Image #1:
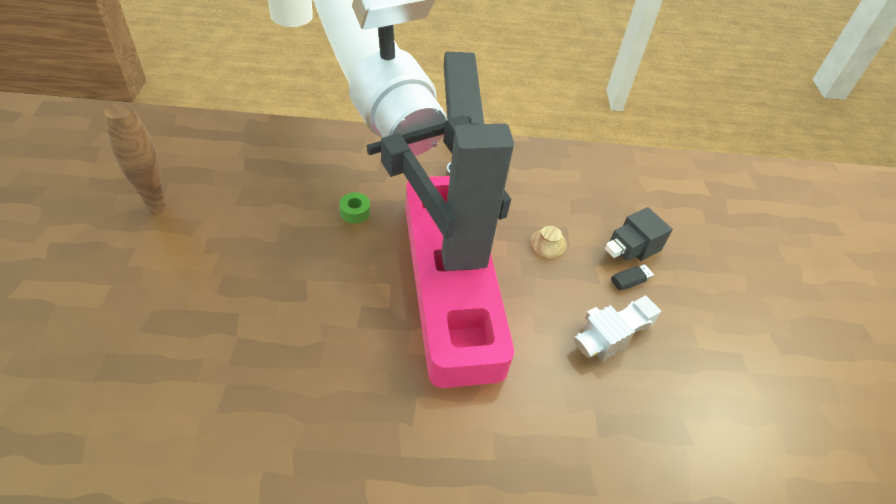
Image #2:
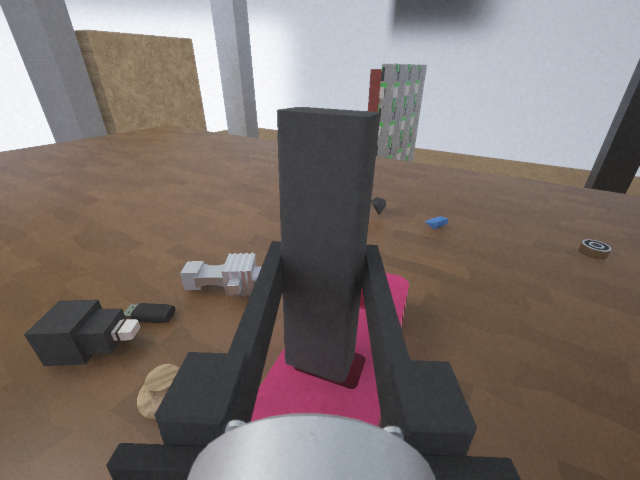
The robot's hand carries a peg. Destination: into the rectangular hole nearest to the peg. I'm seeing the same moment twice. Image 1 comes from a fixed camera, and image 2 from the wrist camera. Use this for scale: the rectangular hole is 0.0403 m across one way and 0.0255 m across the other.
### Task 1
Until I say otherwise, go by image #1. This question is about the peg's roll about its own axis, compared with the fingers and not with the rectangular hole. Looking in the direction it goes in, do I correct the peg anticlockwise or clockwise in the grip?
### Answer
anticlockwise
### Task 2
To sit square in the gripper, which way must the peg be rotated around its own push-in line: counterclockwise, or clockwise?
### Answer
It must be rotated counterclockwise, by 19.6 degrees.
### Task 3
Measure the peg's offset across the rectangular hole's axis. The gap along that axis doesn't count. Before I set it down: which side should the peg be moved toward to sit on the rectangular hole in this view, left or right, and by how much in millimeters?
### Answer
Left, 6.5 millimeters
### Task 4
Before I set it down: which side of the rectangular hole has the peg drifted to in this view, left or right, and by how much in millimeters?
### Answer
Right, 6.5 millimeters
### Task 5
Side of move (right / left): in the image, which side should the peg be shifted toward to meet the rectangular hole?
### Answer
Left
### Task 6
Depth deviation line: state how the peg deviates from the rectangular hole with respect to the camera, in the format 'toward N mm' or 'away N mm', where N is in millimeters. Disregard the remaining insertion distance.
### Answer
away 1.6 mm
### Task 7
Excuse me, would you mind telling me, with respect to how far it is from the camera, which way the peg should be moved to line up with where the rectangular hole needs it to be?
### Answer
Nearer the camera
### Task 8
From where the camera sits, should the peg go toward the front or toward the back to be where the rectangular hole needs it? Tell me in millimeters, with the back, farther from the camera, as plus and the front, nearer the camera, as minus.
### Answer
-1.6 mm
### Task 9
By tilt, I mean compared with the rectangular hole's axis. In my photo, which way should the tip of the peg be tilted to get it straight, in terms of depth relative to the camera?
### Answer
Toward the camera
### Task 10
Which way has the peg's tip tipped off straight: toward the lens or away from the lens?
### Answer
Away from the lens, by 2.7°.
